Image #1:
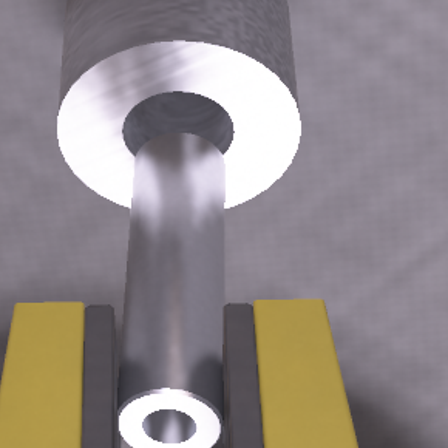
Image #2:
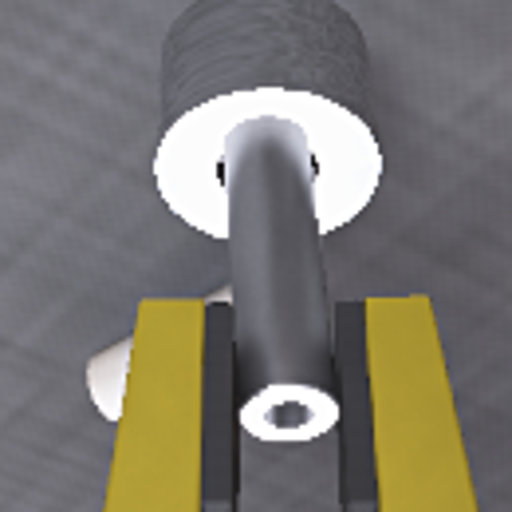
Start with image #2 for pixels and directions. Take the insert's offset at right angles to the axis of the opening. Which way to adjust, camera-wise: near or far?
Far.

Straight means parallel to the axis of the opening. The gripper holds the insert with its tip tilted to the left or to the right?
The tip is tilted to the left.

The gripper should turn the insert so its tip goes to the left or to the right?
So the tip goes to the right.

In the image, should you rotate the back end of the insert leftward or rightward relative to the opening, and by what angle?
Leftward, 2°

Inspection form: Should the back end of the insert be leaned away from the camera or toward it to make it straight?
The back end should be leaned 2° toward the camera.

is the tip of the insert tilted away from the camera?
no

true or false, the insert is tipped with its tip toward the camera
true
